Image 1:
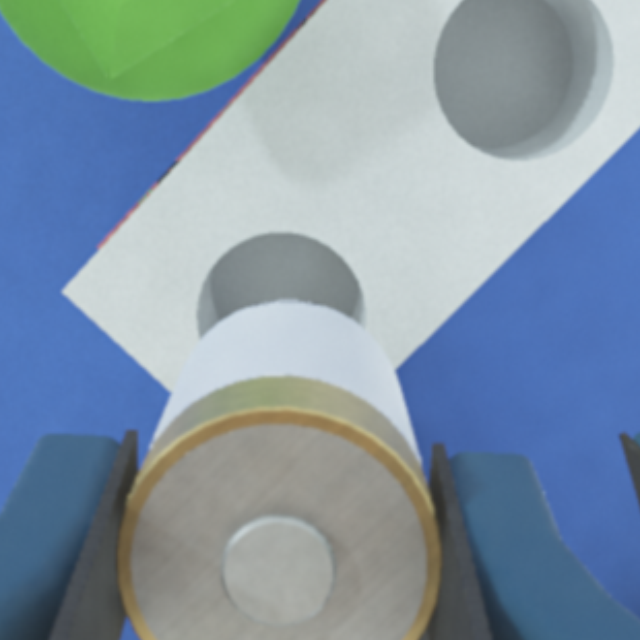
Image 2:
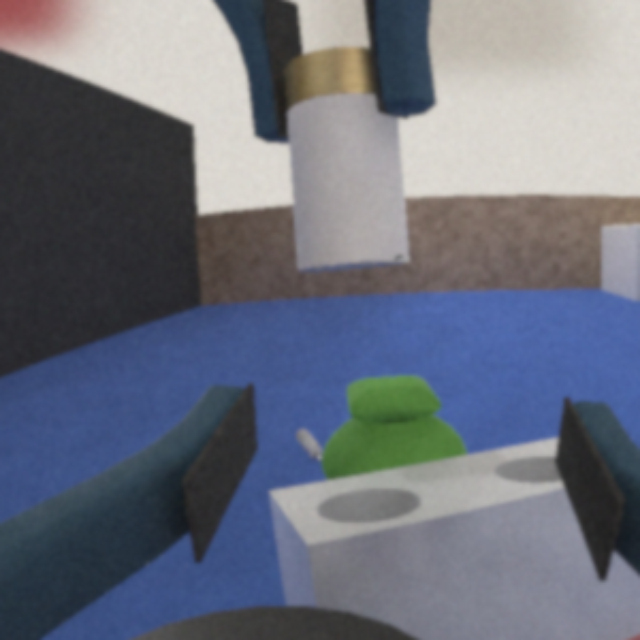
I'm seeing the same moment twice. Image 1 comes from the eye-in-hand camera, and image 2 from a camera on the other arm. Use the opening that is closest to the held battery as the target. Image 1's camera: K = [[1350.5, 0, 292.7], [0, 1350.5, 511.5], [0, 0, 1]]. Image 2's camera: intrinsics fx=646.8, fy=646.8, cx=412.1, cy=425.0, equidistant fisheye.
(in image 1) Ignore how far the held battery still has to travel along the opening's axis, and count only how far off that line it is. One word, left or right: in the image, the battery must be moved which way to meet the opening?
left
